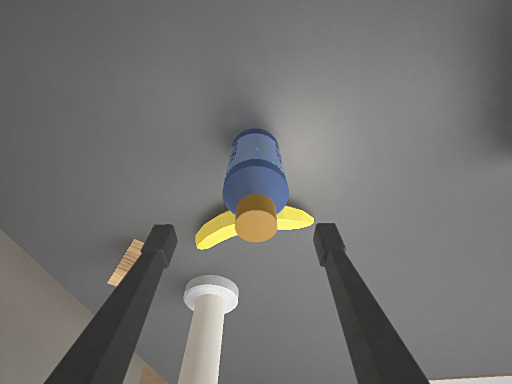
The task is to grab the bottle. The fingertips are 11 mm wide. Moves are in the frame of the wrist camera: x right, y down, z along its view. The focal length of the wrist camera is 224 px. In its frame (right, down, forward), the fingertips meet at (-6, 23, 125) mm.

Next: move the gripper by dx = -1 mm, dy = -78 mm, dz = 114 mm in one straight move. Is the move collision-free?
No.

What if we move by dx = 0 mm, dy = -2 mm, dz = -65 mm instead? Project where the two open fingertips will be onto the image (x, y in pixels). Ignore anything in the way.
(88, 270) and (377, 267)

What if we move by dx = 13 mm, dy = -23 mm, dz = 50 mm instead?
(216, 191) and (314, 190)
